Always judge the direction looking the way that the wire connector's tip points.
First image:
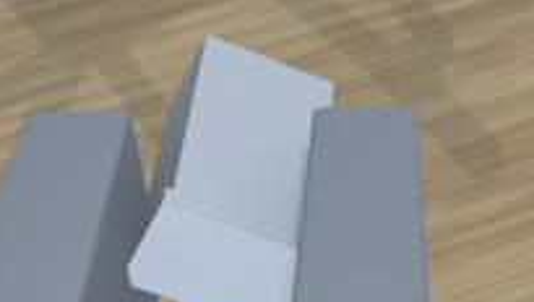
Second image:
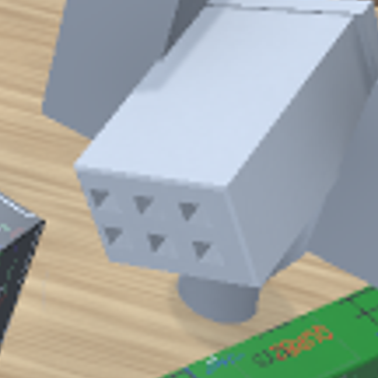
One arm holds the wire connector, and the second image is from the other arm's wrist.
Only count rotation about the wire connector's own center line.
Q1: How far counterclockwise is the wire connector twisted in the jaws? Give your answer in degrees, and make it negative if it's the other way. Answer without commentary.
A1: -28
